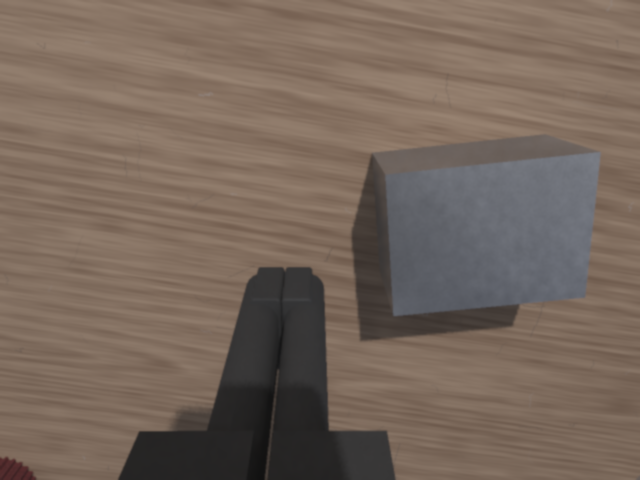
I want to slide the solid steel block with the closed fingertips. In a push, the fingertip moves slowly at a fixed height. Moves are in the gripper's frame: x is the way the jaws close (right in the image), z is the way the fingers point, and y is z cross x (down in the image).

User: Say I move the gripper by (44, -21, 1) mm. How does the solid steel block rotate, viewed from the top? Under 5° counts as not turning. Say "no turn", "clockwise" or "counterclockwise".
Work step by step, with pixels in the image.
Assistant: The push goes from (285, 299) to (419, 243).
In the image, it goes mostly right.
The center of mass is at (472, 221).
The push's line passes through the center of mass.
Pushing right, through the center of mass, slides it with almost no turn.
Answer: no turn

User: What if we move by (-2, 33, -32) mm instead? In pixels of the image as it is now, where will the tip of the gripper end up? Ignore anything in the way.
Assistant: (275, 447)

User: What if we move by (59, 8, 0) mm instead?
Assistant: (453, 320)
